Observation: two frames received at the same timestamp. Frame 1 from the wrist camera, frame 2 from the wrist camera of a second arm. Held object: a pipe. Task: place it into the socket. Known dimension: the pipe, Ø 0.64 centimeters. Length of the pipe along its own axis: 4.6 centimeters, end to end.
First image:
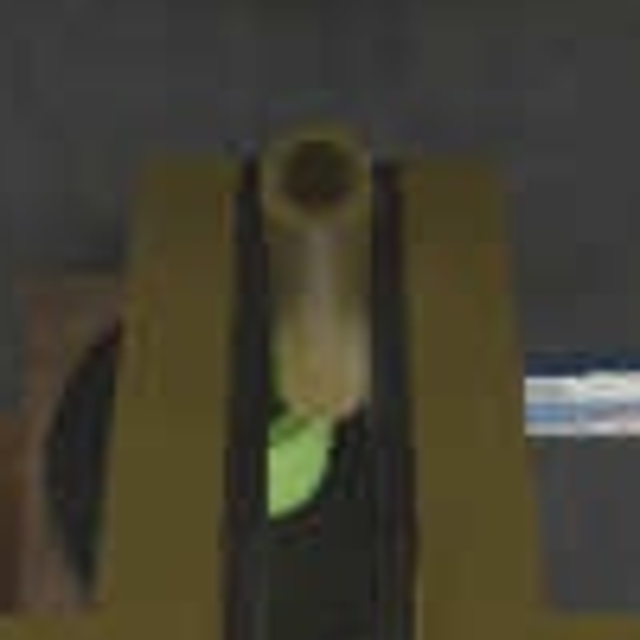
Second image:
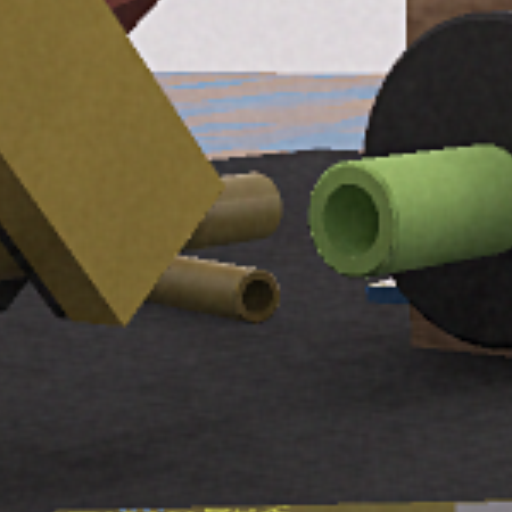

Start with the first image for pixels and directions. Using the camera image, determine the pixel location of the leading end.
[323, 379]
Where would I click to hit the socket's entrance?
[252, 381]
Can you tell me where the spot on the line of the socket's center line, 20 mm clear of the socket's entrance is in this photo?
[245, 307]
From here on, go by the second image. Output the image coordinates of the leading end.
[256, 206]
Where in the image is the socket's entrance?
[350, 220]
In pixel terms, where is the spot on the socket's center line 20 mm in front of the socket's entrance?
[208, 242]
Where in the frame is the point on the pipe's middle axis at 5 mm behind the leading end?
[220, 211]
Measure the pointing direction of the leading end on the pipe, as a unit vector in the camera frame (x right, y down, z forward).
[0.54, -0.04, 0.84]
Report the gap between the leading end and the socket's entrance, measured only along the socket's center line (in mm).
7.6 mm
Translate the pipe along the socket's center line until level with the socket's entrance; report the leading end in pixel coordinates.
[309, 199]
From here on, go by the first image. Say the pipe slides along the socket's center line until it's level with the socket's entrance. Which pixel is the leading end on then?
[323, 405]
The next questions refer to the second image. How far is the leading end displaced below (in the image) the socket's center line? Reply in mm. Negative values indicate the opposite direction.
-2.7
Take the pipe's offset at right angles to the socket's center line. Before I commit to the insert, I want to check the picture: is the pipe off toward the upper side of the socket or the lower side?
It's off toward the upper side in the picture.
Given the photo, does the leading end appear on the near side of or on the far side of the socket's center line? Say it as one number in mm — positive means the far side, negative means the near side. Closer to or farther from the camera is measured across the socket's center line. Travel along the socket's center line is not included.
+5.0
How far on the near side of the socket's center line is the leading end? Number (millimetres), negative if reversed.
-5.0
